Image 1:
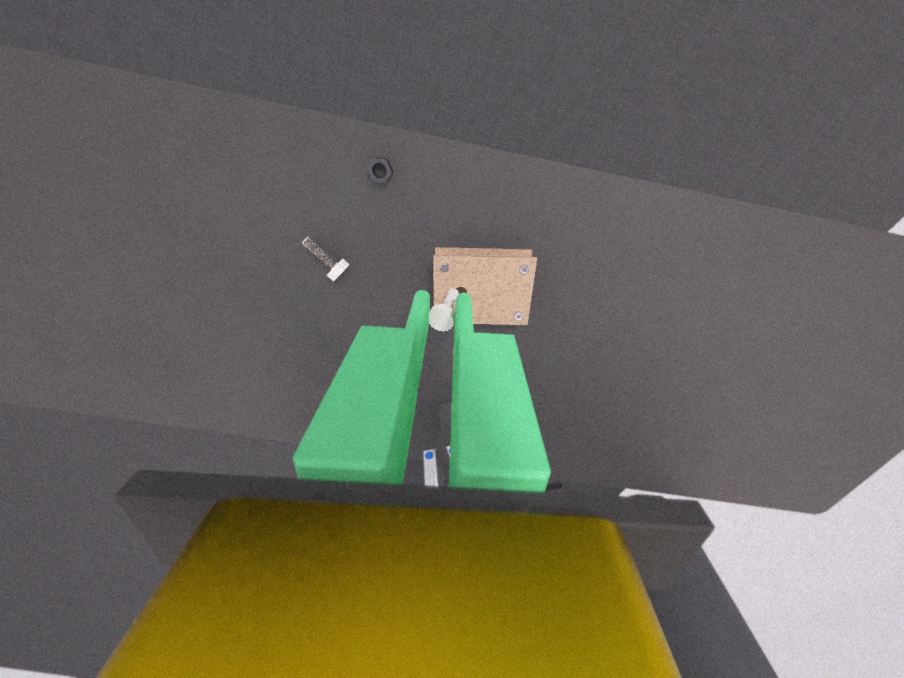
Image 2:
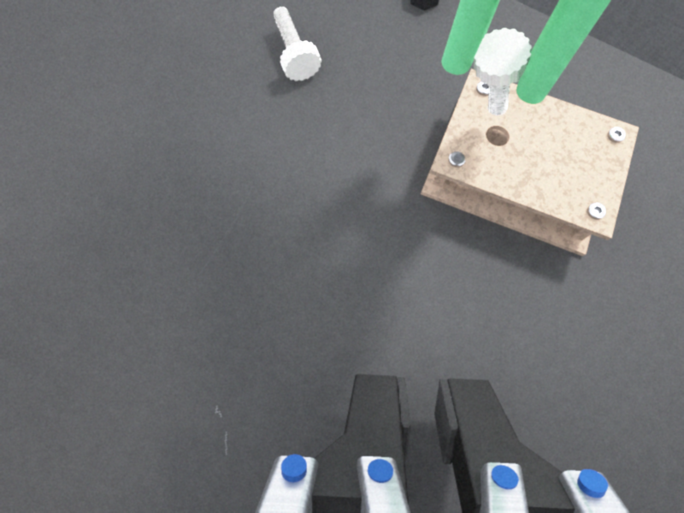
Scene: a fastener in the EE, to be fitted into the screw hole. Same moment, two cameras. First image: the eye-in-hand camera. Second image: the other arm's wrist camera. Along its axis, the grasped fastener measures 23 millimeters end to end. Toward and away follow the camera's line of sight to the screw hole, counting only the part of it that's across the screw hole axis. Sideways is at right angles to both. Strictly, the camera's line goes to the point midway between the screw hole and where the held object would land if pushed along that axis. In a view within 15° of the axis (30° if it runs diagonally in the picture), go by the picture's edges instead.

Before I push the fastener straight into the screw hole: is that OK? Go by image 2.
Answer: No. Swing the fastener's back end 12.4° right and 12.1° away from the camera, pivoting on its leading end. Shift the fastener 4 mm right and 2 mm towards the camera. Then push it straight in.
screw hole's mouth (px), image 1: [460, 292]
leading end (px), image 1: [453, 292]
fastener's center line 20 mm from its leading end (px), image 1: [442, 317]
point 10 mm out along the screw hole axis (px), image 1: [460, 301]
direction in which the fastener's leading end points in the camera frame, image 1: [0.26, -0.63, 0.73]
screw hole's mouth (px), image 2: [497, 135]
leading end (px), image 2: [497, 107]
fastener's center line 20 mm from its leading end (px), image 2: [501, 59]
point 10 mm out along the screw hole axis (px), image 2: [510, 113]
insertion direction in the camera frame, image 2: [-0.02, 0.32, 0.95]
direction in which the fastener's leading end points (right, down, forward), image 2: [0.26, 0.25, 0.93]
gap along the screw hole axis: 7 mm
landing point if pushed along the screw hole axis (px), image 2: [489, 123]
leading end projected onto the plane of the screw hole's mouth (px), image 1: [454, 287]
